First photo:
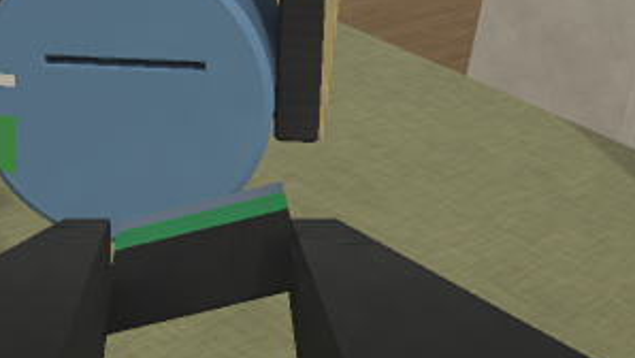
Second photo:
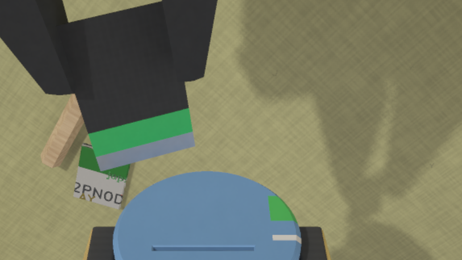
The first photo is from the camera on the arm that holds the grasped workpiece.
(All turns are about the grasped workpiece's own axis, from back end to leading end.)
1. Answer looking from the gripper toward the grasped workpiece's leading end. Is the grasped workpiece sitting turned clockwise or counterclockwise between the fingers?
Counterclockwise
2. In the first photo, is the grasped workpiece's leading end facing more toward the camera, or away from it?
Away
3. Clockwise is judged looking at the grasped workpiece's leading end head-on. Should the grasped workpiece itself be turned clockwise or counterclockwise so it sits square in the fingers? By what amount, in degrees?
Counterclockwise, 15°
